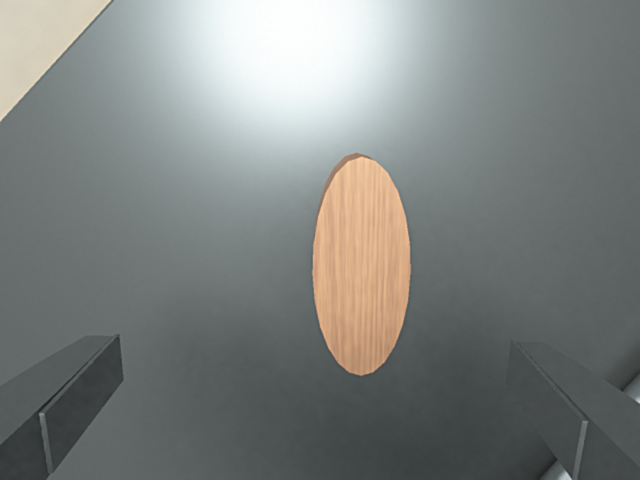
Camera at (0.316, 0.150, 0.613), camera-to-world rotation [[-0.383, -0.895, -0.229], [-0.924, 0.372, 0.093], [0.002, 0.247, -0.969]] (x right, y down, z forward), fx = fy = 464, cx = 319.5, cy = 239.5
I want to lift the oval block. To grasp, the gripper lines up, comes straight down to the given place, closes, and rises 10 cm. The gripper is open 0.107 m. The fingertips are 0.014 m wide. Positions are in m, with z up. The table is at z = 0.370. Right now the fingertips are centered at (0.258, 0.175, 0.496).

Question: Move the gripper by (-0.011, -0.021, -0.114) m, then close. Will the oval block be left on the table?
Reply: No
